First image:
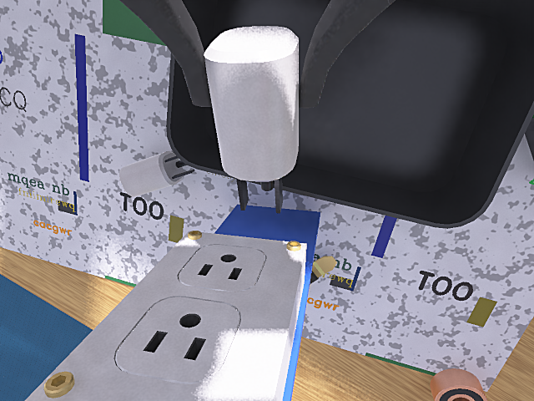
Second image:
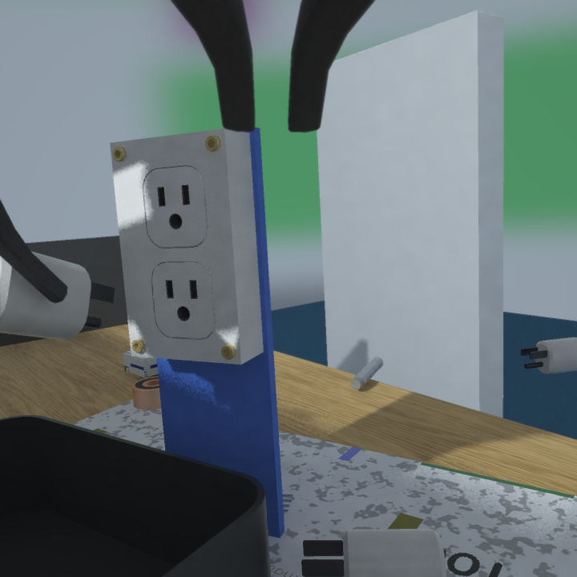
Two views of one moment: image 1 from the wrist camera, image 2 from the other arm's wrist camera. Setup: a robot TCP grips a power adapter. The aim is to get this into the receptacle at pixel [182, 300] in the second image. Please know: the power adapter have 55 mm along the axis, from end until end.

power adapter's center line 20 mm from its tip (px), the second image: (61, 300)
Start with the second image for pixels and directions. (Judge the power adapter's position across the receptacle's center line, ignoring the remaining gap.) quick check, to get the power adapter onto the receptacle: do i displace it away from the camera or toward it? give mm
toward the camera, 16.4 mm
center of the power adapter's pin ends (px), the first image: (264, 197)
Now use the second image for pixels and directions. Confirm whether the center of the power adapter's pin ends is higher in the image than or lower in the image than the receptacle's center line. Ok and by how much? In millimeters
6.5 mm higher
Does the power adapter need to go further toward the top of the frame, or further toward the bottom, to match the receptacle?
Further toward the bottom
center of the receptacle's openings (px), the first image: (224, 265)
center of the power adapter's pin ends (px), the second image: (99, 308)
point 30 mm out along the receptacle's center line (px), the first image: (221, 198)
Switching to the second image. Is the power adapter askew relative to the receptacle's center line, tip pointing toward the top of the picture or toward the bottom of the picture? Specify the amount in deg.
18° down
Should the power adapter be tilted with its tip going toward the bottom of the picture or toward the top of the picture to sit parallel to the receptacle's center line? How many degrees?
18° up
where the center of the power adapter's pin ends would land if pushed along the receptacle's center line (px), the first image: (263, 273)
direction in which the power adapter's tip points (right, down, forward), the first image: [0.06, 0.77, 0.64]
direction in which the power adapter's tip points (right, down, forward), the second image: [0.40, 0.17, 0.90]
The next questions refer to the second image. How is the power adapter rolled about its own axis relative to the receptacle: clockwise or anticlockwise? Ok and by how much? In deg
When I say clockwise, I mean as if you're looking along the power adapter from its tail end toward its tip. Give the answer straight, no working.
1° anticlockwise
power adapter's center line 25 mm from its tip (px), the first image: (259, 137)
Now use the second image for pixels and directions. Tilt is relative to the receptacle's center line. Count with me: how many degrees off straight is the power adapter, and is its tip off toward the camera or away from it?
5 degrees, away from the camera.
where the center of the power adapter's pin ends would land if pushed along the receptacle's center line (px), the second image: (150, 294)
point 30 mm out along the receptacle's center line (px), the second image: (138, 314)
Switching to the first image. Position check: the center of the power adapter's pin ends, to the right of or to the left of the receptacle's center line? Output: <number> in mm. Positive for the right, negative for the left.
16.2
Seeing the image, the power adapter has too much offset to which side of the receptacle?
The right
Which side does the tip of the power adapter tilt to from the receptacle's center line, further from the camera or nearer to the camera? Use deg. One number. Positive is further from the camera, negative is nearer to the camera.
18
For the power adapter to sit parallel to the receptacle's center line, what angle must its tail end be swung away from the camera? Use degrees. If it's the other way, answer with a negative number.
18
